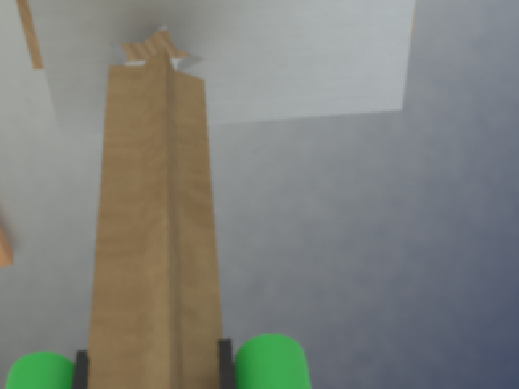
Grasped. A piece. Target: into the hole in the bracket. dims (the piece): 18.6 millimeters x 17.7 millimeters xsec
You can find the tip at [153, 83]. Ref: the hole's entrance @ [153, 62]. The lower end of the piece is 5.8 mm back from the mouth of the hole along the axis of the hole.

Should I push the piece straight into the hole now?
Yes. It's lined up and straight, so push it straight in.

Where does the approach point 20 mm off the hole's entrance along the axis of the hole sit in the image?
[153, 141]

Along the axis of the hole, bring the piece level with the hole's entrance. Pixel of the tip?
[153, 62]

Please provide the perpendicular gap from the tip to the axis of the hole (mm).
0.1 mm
